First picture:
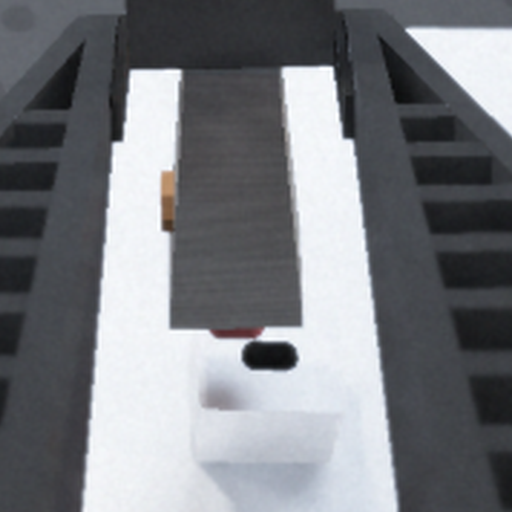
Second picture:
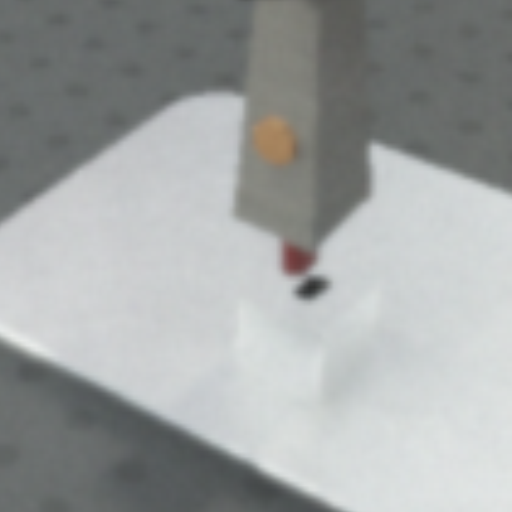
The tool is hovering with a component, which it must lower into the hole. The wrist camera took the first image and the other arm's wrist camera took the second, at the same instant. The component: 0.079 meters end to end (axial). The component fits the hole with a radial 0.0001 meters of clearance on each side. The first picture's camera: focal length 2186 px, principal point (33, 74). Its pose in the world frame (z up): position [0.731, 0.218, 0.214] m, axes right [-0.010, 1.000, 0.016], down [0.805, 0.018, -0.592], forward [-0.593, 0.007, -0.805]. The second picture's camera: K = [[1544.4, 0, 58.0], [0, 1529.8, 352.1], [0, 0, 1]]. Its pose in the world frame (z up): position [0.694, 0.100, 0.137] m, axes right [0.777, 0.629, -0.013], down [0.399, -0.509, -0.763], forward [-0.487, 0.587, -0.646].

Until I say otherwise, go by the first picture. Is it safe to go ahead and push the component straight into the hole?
No. Tilt the component's upper end 6° right, pivoting on its tip. Move the component 4 mm right and 1 mm away from the camera. Then push it straight in.
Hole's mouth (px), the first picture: (270, 355)
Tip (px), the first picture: (236, 326)
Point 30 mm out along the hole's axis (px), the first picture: (302, 199)
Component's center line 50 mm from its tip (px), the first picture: (230, 26)
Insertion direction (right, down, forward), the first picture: [-0.02, 0.59, 0.81]
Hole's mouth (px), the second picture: (311, 287)
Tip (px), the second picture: (300, 264)
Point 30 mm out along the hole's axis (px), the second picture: (335, 89)
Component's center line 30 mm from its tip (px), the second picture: (307, 67)
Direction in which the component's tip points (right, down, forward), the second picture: [0.08, 0.71, 0.70]
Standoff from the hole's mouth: 6 mm
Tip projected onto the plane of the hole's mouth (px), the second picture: (296, 303)
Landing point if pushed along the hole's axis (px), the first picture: (230, 356)
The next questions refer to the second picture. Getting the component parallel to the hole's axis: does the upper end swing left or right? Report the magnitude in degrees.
Right, 3°
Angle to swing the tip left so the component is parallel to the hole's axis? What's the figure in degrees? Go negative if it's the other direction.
3
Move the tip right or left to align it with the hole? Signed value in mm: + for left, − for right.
-2
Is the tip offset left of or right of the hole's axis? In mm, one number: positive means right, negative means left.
-2
